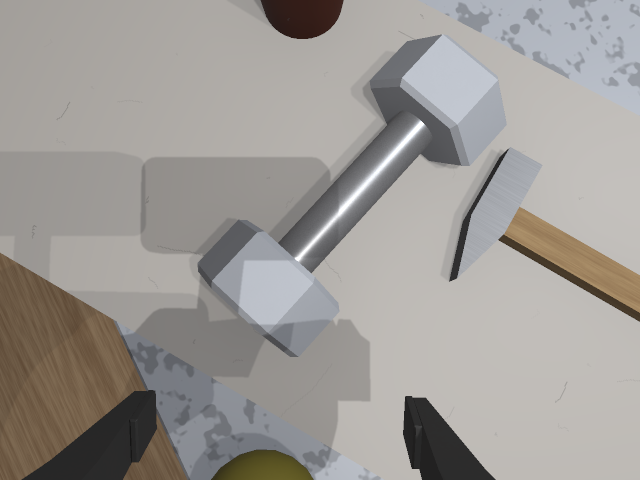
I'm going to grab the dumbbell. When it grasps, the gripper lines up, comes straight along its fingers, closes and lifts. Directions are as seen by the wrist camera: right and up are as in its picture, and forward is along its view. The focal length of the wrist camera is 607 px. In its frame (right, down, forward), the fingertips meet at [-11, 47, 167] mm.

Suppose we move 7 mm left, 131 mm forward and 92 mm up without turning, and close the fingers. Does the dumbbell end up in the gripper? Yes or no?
No

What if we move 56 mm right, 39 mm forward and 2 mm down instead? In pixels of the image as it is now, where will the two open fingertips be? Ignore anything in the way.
[351, 382] and [552, 387]

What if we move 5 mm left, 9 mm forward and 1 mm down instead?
[147, 404] and [381, 410]

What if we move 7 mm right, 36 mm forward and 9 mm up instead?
[207, 351] and [410, 355]

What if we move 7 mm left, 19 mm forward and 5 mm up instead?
[149, 374] and [371, 379]
